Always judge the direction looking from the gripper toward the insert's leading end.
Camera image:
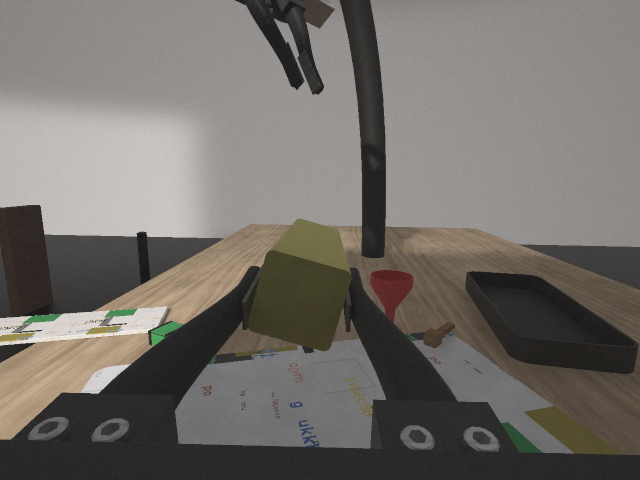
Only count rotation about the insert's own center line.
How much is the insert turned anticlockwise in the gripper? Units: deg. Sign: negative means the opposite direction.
-15.1
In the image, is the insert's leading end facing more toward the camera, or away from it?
away
